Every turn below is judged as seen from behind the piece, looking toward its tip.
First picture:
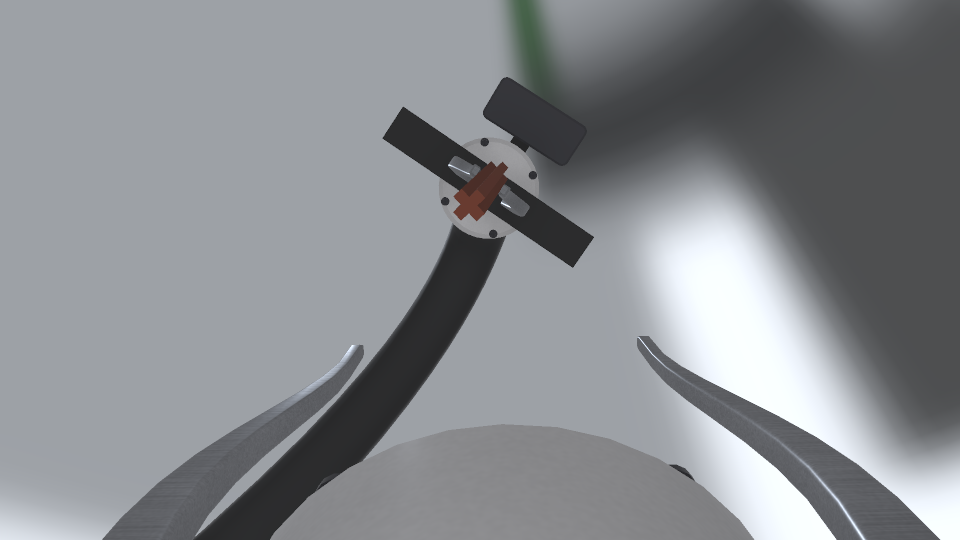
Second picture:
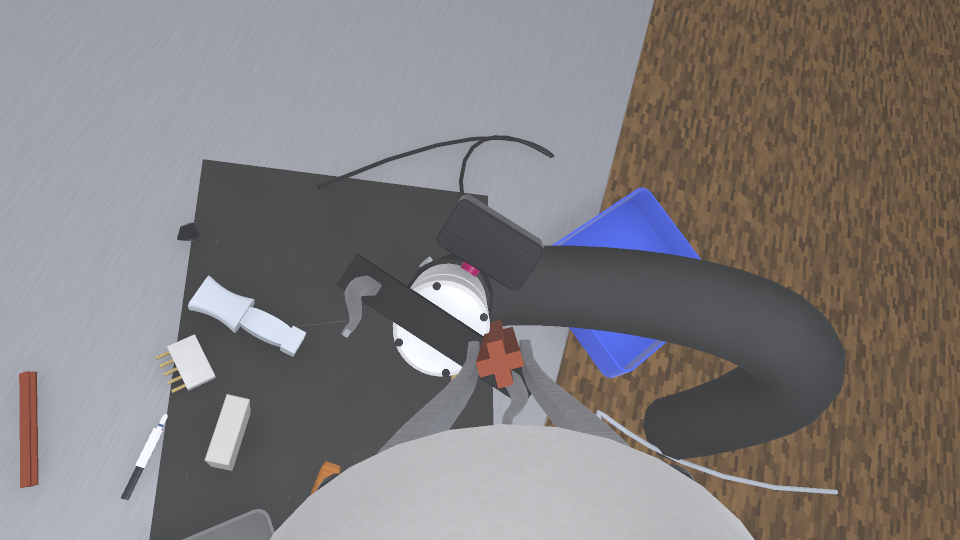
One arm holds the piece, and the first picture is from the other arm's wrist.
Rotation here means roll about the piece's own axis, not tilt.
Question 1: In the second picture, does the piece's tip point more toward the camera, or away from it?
Away
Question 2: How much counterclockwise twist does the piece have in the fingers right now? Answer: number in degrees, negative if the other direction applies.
13
